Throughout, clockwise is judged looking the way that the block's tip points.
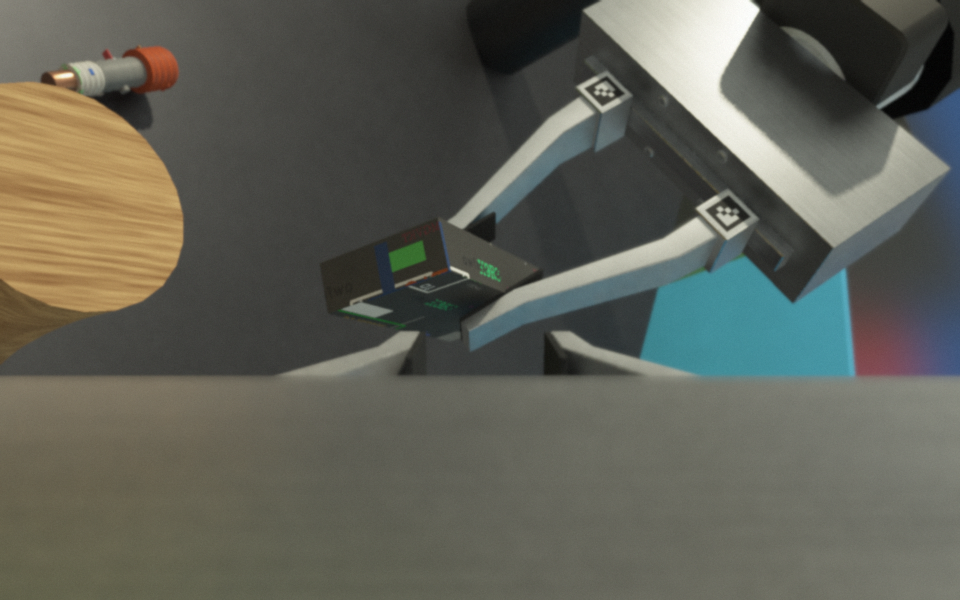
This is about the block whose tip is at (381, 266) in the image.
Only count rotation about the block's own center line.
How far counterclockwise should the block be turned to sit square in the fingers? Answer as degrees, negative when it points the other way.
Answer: -26
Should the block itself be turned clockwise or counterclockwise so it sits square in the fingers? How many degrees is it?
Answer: 26° clockwise
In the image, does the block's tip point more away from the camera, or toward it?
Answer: Toward
